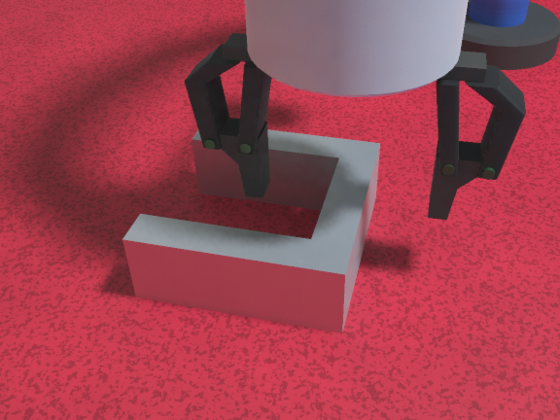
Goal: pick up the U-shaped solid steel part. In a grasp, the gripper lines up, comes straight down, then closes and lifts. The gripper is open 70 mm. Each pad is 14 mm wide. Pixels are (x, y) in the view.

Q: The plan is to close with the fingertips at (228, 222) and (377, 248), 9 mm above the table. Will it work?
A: Yes
